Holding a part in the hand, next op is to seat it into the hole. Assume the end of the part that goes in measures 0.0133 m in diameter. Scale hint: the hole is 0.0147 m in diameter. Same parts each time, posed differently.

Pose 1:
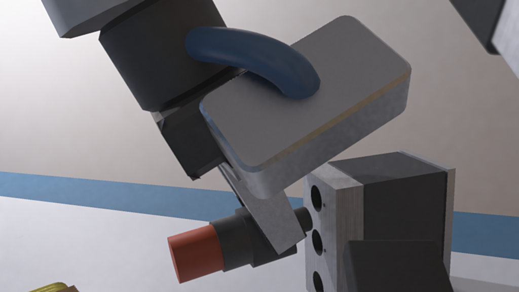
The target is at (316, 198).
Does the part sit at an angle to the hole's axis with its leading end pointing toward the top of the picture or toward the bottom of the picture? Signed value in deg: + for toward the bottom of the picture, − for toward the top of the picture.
-7
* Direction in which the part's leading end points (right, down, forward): [0.93, -0.24, 0.29]

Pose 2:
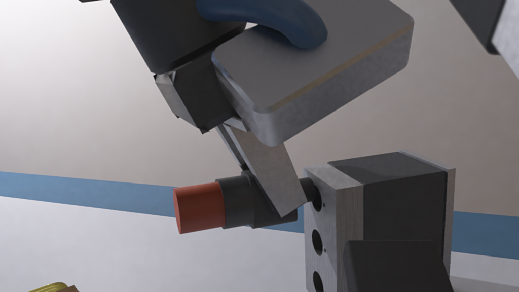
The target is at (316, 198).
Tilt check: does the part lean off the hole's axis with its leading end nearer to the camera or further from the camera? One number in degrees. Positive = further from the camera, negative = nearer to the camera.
0
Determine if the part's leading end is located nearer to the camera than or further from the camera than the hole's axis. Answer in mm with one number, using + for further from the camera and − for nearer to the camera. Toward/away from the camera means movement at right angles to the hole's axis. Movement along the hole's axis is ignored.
+2.3
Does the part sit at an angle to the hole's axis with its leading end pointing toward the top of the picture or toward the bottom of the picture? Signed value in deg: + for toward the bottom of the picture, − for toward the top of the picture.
0
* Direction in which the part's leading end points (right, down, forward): [0.95, -0.12, 0.28]

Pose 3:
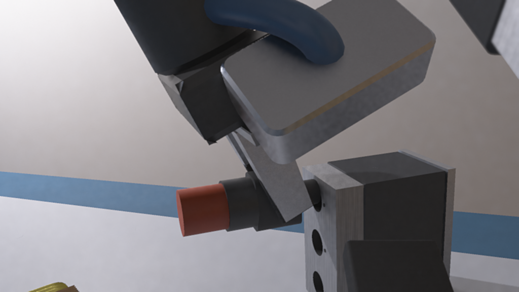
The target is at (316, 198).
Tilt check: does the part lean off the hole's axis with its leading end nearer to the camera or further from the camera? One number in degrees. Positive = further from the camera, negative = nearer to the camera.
0
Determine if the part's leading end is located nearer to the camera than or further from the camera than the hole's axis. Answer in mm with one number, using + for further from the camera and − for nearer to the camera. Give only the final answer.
-1.6
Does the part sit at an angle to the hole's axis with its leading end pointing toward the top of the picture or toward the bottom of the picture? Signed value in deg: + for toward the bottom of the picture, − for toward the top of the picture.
0
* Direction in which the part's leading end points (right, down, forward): [0.95, -0.12, 0.28]

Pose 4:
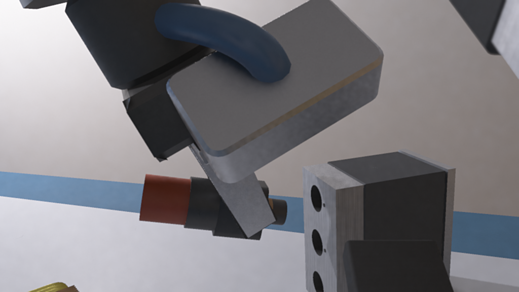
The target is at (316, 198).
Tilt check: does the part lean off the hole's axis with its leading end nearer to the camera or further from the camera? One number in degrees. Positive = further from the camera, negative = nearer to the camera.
-2
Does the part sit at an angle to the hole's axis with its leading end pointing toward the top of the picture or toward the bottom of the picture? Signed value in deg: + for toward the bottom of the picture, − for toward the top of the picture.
+15
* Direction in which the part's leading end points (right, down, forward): [0.97, 0.13, 0.20]

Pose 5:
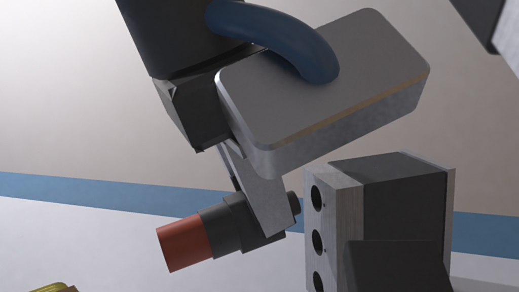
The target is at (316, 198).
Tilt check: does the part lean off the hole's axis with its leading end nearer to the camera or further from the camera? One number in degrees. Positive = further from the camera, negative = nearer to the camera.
-4
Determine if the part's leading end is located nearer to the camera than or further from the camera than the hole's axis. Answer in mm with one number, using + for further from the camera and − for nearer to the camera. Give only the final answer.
-0.4
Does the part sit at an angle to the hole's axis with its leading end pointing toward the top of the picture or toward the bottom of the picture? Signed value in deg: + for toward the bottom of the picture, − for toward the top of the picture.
-10
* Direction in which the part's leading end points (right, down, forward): [0.93, -0.31, 0.22]

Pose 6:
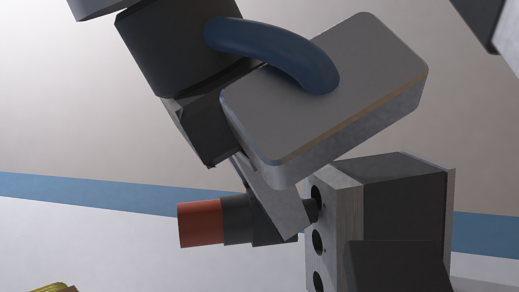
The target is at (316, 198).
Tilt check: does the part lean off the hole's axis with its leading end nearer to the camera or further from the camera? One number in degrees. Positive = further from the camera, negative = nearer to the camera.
-8
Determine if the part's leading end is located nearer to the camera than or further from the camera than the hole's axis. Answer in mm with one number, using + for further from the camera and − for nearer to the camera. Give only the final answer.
+1.9
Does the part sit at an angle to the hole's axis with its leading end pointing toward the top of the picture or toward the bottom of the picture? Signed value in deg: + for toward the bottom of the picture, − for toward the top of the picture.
+3
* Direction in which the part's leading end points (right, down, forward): [0.99, -0.09, 0.14]

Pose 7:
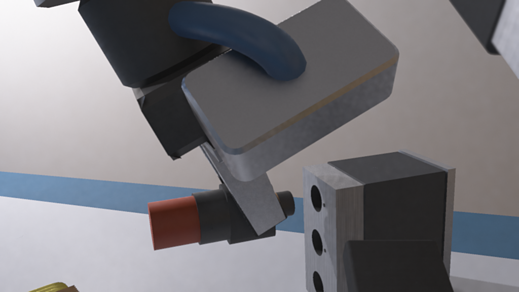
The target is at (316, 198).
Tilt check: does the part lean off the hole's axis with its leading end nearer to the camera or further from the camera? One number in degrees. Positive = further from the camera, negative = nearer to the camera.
0
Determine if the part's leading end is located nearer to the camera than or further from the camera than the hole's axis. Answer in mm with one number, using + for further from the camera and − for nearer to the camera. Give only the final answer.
0.0
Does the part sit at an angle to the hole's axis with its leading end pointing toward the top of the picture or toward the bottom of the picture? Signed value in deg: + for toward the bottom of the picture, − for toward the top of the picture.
0
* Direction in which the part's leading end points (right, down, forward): [0.95, -0.12, 0.28]

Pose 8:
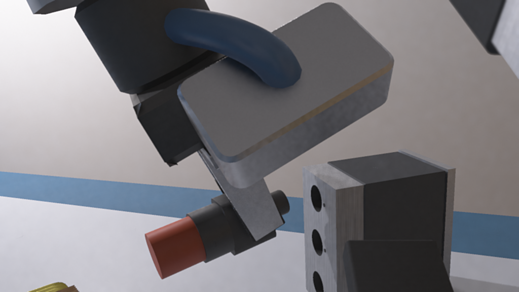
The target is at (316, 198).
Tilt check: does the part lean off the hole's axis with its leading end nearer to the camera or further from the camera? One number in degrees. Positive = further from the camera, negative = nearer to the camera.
+4
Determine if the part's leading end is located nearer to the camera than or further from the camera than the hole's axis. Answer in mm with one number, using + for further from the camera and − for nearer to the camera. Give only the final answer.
+3.1
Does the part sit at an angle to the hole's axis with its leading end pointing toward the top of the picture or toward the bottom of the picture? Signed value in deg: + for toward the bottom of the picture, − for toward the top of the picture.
-12
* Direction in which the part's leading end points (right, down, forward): [0.87, -0.32, 0.37]
